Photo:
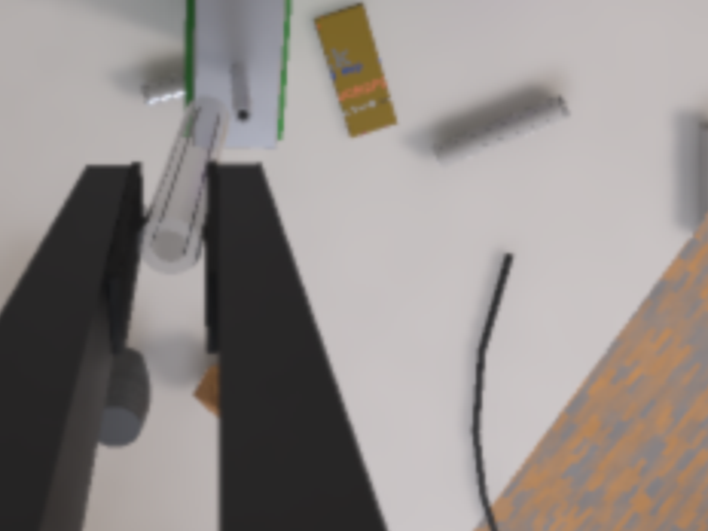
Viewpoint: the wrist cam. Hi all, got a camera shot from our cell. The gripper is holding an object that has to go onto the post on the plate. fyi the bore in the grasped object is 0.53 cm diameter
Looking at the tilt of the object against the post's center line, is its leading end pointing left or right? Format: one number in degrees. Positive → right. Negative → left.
6

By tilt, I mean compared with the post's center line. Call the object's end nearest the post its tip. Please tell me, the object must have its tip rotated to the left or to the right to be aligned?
To the left.

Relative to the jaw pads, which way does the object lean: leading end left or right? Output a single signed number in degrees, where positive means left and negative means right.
-6

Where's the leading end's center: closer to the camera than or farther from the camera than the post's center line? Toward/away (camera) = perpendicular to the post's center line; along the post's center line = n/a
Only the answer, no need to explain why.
Closer

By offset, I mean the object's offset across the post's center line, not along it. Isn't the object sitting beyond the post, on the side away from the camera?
No
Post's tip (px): (242, 115)
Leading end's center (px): (207, 117)
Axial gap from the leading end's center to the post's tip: 0.73 cm
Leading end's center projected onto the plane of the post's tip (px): (207, 104)
